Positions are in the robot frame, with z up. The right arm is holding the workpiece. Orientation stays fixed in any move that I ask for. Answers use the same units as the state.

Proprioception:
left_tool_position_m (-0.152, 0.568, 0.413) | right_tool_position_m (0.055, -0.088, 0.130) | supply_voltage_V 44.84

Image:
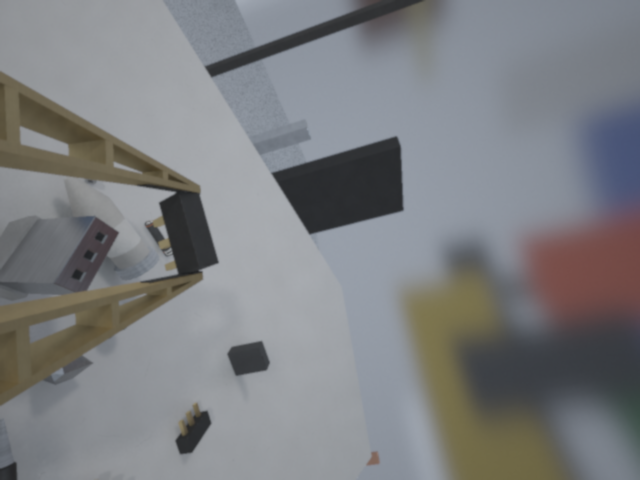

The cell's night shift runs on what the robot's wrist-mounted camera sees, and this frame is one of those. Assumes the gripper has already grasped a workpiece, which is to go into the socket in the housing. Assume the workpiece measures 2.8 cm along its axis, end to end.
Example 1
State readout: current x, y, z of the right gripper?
(0.055, -0.088, 0.130)
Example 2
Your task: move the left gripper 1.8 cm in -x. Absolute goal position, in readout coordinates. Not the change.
(-0.170, 0.568, 0.413)
